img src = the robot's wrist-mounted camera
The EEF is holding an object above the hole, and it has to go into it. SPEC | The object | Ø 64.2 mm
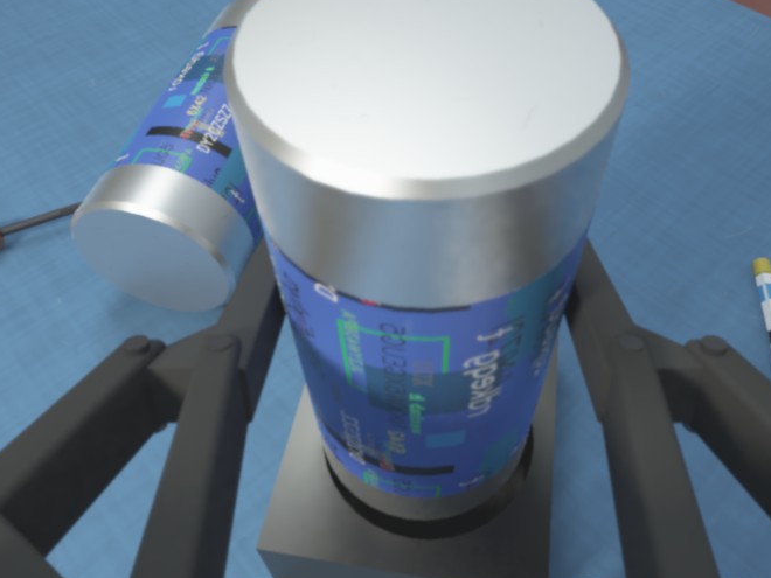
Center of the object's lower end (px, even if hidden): (423, 416)
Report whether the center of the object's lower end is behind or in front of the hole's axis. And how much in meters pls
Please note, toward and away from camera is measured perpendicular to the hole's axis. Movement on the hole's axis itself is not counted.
Behind, 0.004 m
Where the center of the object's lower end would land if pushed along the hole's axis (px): (423, 417)
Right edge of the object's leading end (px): (519, 418)
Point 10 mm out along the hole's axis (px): (428, 415)
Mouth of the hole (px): (428, 430)
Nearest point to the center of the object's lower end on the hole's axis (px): (428, 428)
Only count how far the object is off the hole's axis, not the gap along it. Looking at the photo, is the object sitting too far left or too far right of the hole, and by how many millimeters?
Too far left, 1 mm
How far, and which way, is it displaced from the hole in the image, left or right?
1 mm left
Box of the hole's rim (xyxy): [323, 340, 533, 539]
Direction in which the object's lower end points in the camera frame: [0.00, 0.63, 0.78]
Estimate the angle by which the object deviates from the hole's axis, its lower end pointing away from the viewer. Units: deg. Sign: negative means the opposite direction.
1.5
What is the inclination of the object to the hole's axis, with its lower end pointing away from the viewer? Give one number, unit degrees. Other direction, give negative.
1.5
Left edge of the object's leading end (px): (328, 414)
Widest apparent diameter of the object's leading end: 192 px
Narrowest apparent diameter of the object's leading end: 180 px
